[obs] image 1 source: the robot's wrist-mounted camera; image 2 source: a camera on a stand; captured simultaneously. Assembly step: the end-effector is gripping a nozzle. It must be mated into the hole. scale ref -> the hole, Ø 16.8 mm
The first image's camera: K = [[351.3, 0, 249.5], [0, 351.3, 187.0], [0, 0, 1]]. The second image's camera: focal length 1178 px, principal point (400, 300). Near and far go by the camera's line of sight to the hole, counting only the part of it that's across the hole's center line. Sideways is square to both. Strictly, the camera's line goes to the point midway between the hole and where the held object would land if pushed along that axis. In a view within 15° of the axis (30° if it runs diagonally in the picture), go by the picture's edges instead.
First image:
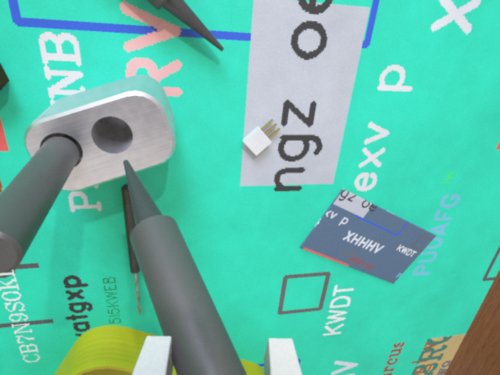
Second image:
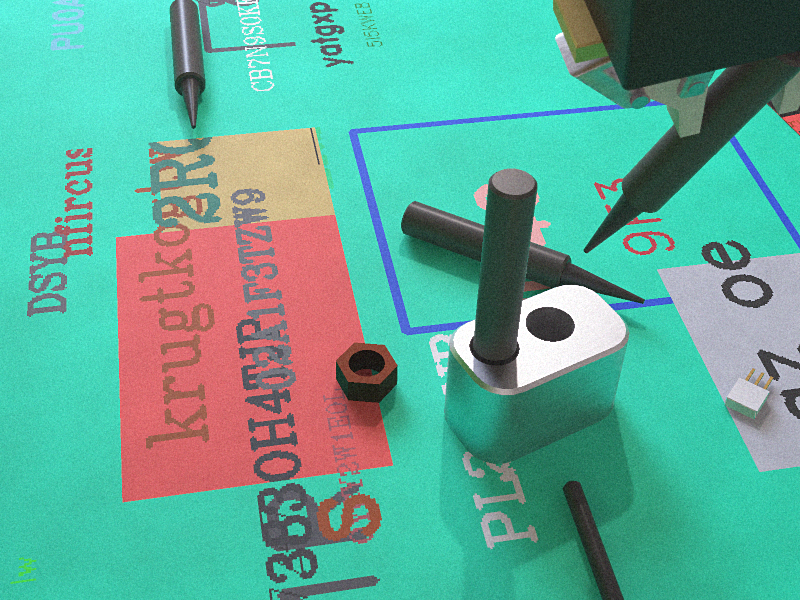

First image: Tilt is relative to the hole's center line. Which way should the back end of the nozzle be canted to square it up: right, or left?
It should be canted left.

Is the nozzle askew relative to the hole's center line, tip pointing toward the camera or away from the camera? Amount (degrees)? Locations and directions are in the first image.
Toward, 10°

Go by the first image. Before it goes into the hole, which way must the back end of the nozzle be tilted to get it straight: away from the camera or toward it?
The back end must be tilted 10° toward the camera.

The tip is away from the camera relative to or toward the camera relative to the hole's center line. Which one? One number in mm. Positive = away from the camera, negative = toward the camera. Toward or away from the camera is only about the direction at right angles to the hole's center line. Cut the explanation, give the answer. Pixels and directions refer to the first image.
-4.3

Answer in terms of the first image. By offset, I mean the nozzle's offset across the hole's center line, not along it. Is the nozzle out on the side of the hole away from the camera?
No
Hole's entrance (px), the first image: (112, 135)
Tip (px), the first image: (125, 161)
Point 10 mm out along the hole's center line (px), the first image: (108, 143)
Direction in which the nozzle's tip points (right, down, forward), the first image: [-0.46, -0.67, 0.58]
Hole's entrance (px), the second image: (550, 324)
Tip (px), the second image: (585, 250)
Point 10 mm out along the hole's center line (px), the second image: (553, 302)
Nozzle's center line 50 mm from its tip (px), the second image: (673, 160)
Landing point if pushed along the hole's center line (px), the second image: (573, 318)
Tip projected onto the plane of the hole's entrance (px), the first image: (133, 133)
